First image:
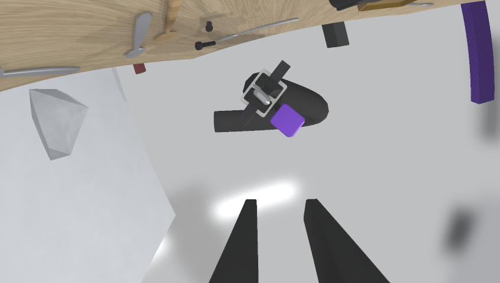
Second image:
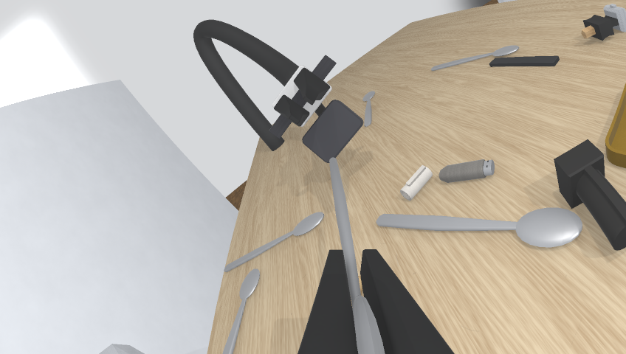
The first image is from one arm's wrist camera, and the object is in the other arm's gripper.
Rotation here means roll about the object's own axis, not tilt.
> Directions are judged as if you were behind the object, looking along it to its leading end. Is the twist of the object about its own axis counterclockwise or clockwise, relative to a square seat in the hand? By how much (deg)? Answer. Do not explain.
counterclockwise, 6°

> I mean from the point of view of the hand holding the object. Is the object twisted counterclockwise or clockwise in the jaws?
counterclockwise
